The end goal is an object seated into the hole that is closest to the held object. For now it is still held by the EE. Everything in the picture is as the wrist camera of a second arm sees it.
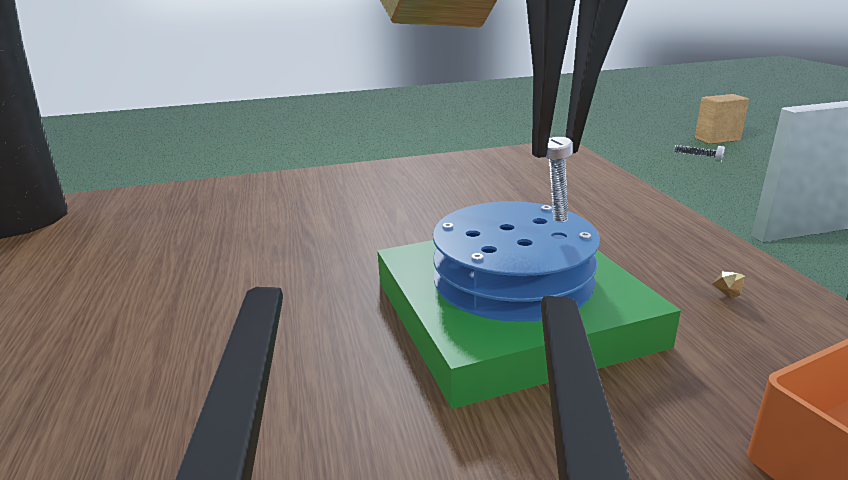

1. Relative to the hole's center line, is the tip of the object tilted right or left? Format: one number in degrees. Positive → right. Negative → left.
6
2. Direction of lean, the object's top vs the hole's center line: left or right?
left
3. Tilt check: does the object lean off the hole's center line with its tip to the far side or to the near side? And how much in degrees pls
5 degrees to the far side
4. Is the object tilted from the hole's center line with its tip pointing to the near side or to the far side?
far side
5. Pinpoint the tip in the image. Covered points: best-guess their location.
(560, 219)
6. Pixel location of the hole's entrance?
(559, 235)
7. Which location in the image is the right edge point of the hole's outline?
(567, 236)
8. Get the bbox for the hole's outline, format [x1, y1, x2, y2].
[551, 232, 567, 239]
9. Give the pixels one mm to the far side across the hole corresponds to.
0.8
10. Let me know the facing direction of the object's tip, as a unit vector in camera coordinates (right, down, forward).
[0.16, 0.86, 0.49]
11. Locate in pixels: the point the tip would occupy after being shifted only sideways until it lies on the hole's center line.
(560, 219)
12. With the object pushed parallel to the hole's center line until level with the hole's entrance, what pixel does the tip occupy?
(559, 235)
